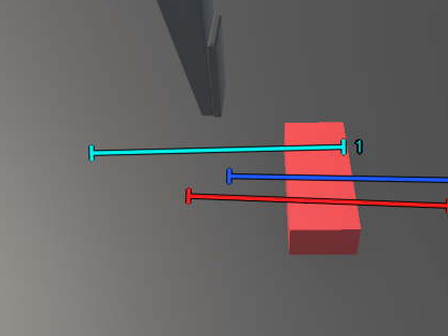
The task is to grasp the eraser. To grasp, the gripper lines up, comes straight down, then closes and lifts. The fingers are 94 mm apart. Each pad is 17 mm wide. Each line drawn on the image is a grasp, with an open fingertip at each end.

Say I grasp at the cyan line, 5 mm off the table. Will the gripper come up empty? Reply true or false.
true
